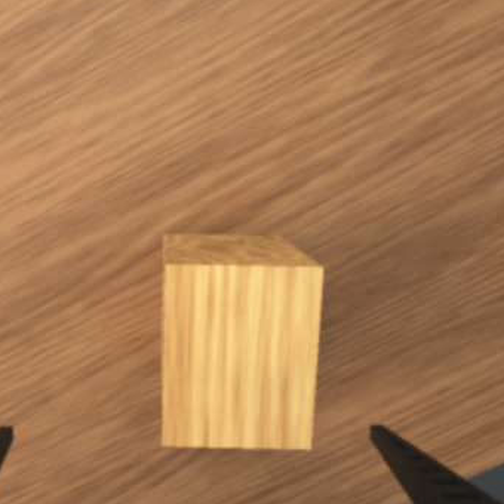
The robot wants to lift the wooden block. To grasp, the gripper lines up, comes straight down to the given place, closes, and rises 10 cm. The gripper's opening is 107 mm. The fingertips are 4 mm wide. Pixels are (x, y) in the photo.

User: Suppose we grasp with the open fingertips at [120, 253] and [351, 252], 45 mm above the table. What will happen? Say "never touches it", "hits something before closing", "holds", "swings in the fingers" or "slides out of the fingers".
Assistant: holds
